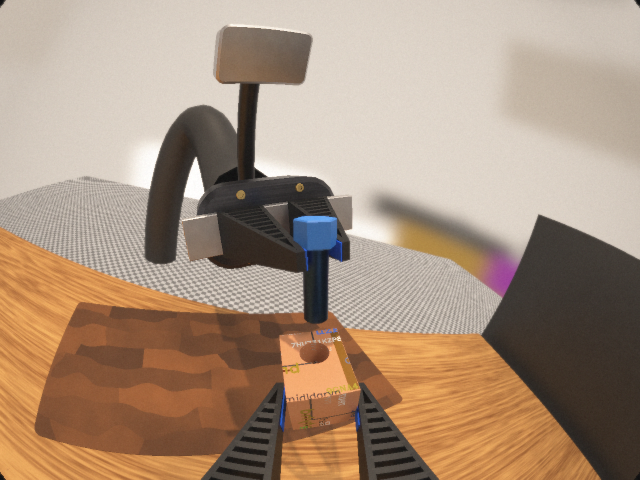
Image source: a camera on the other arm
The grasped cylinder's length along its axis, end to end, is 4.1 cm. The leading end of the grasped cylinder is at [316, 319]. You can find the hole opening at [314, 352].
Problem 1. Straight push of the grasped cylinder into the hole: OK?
Not yet. Swing the grasped cylinder's rear end 9.0° to the near side, pivoting on its tip. Move the grasped cylinder 1.1 mm left and 10.7 mm to the near side. Then guide it straight in.

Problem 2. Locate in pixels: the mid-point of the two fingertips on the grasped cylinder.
[324, 256]

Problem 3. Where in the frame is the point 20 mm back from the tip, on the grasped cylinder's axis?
[315, 273]

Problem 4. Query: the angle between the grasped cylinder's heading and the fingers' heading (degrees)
86.0°

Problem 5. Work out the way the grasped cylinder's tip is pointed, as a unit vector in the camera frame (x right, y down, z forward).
[0.00, 0.98, 0.21]

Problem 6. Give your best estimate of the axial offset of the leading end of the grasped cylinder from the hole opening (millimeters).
8.9 mm

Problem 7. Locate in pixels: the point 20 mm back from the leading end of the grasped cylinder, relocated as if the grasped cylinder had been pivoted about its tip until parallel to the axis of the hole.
[314, 277]

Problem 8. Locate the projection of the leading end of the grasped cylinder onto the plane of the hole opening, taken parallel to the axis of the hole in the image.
[316, 334]
